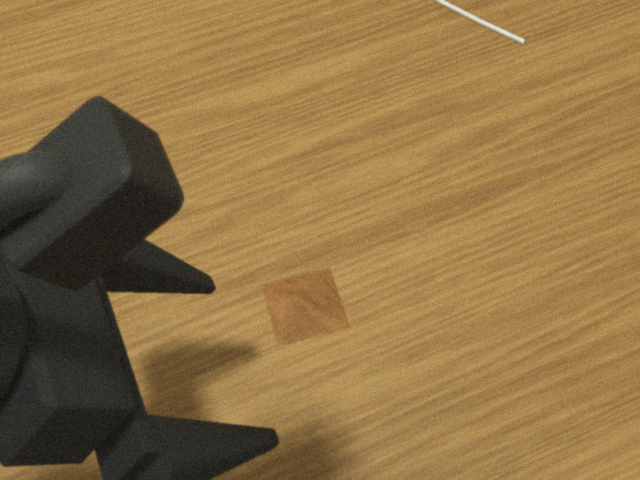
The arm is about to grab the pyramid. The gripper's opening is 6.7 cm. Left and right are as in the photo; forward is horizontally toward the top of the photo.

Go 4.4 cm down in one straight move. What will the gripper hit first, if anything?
Nothing
